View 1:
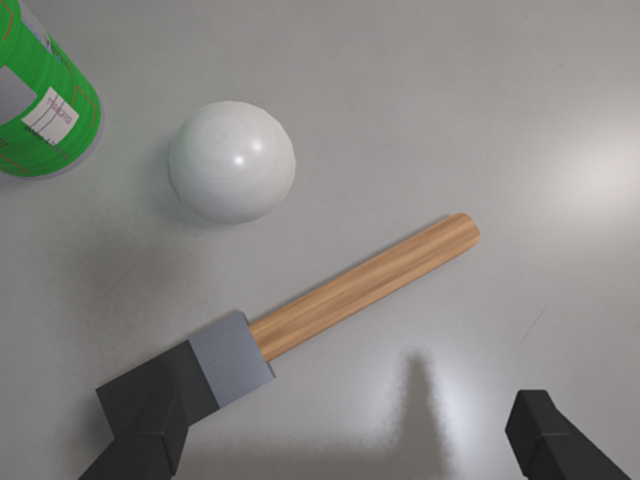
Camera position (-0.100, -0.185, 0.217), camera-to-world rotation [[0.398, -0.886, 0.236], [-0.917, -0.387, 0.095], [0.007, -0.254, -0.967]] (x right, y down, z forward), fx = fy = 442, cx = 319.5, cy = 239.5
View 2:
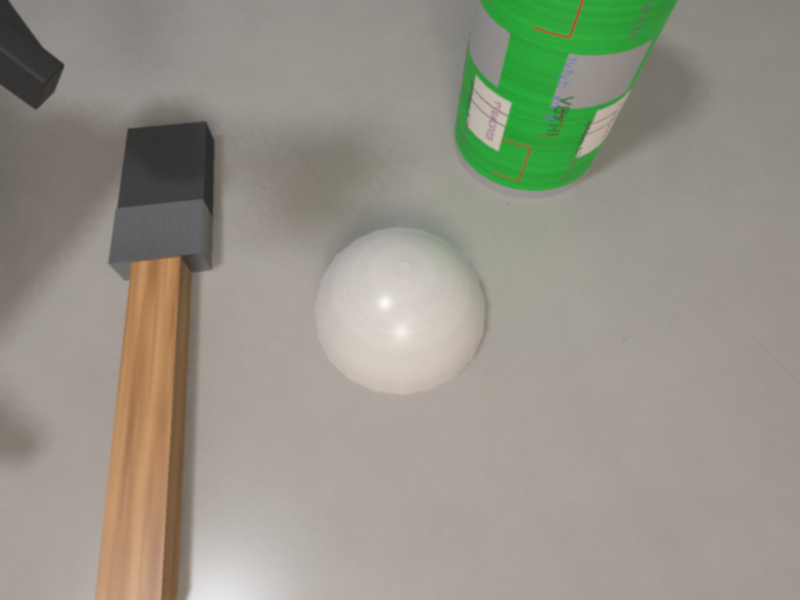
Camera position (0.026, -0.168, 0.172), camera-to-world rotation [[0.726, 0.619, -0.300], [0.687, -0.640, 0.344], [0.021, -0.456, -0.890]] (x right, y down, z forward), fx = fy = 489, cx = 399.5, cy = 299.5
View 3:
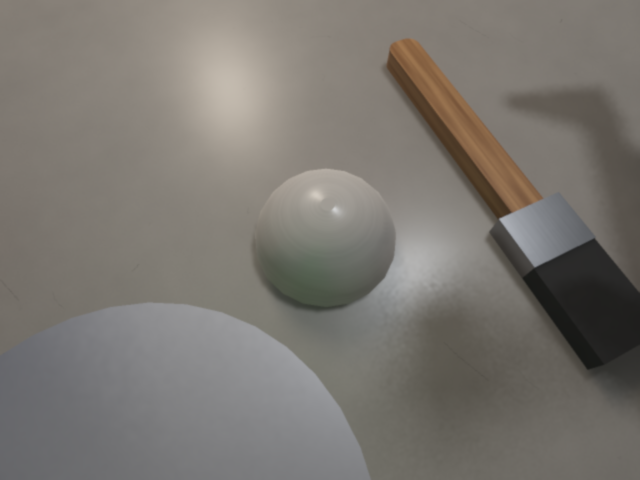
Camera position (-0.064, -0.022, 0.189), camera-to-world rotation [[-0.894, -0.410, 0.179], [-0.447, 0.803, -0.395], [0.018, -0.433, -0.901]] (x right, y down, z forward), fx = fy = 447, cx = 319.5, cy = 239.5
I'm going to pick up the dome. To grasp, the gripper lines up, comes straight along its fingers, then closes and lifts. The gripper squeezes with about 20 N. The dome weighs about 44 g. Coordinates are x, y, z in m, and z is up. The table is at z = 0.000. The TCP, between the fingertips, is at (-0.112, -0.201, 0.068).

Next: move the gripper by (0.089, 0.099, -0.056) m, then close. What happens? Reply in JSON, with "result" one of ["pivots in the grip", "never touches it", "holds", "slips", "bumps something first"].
{"result": "holds"}

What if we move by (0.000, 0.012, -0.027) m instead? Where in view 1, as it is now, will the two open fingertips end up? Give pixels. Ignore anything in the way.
(176, 387) and (448, 388)

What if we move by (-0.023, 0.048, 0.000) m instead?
(16, 416) and (344, 416)

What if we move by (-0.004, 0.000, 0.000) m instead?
(179, 421) and (506, 421)

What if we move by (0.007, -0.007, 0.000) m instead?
(214, 397) and (536, 397)
